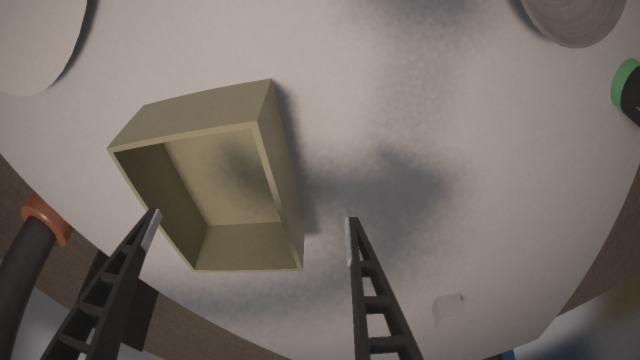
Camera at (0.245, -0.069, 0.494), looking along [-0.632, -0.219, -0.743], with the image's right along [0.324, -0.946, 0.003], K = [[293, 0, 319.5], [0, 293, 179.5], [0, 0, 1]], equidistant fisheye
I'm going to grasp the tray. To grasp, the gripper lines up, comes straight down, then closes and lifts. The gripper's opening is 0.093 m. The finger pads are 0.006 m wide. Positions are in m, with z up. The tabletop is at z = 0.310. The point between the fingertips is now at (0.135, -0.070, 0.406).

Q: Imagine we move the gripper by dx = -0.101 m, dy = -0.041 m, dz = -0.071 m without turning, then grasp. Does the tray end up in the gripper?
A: Yes.

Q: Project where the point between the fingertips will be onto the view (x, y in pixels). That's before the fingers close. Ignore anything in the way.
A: (287, 236)

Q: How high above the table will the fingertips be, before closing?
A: 0.025 m

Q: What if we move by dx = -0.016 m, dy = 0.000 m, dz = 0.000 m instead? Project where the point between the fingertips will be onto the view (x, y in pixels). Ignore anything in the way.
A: (242, 237)

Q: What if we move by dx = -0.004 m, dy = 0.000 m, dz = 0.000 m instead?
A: (245, 222)
